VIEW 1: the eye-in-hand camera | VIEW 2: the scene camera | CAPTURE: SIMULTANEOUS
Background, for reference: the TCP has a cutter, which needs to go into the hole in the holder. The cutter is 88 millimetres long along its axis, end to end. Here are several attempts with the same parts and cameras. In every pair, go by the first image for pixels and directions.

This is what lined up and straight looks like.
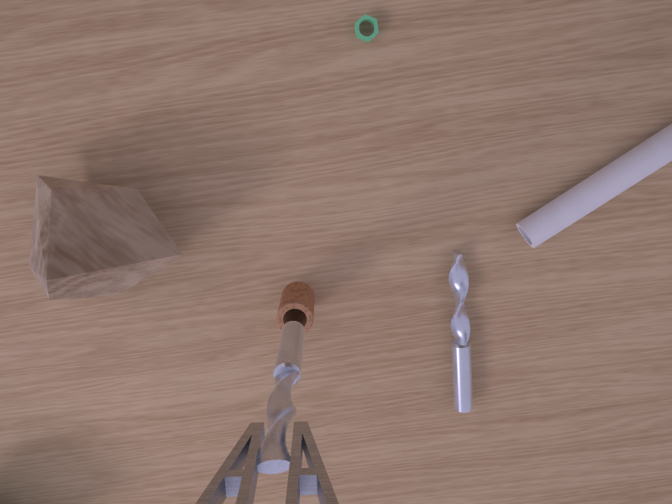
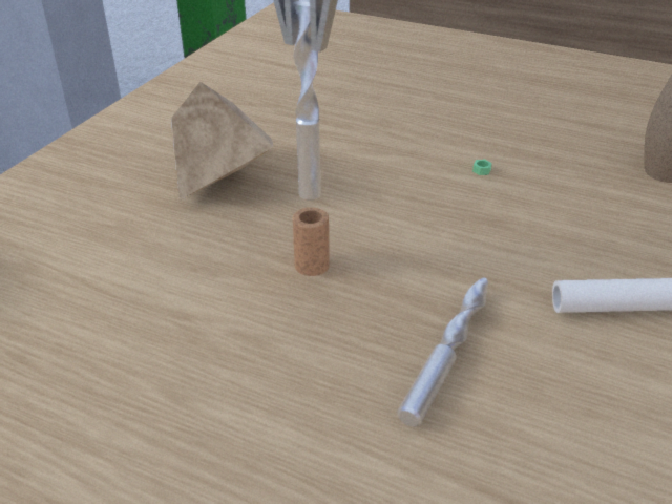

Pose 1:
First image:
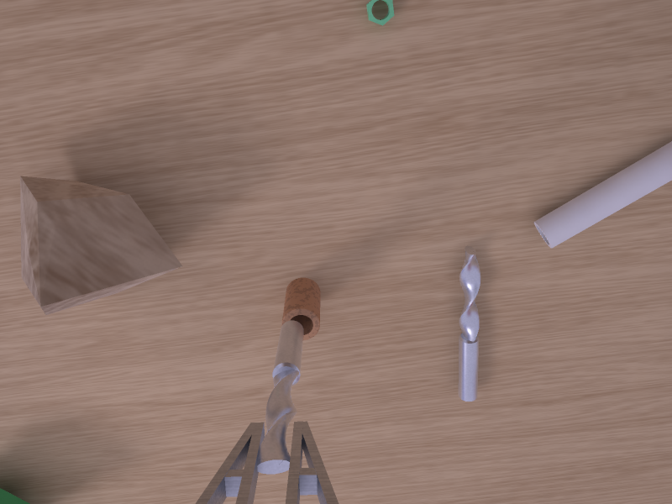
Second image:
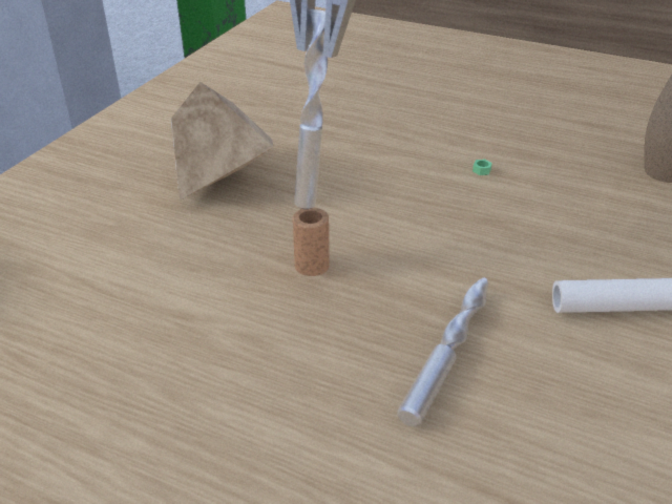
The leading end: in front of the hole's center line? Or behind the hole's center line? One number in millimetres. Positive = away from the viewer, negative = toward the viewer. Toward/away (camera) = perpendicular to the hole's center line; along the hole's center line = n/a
-0.3

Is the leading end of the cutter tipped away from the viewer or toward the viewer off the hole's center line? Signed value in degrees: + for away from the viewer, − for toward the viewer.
10
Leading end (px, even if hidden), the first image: (292, 330)
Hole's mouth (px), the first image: (300, 325)
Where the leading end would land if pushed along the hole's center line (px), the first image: (292, 324)

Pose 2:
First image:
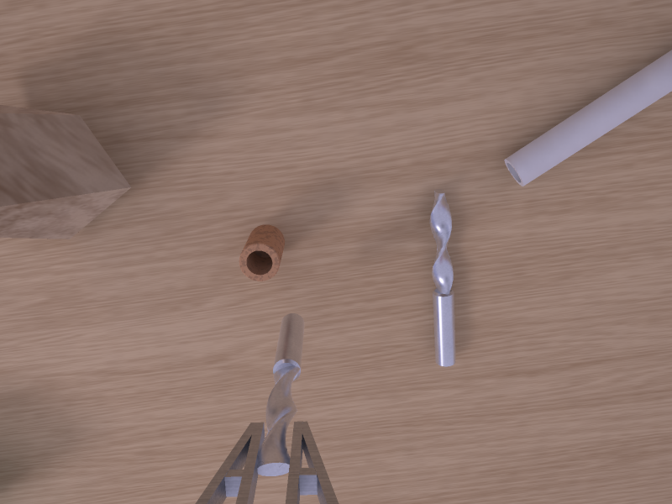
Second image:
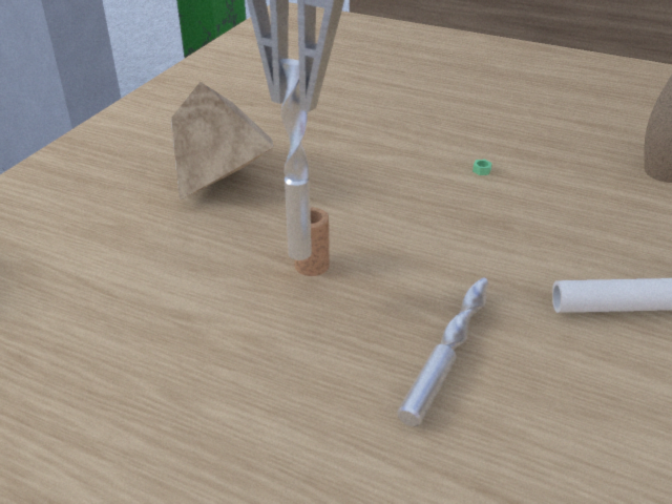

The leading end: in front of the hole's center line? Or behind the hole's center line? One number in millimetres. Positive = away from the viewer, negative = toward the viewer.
23.4

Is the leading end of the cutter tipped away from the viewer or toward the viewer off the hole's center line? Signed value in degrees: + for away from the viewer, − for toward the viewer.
0
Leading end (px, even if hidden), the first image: (293, 322)
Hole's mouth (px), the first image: (259, 262)
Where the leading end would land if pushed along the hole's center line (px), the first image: (293, 321)
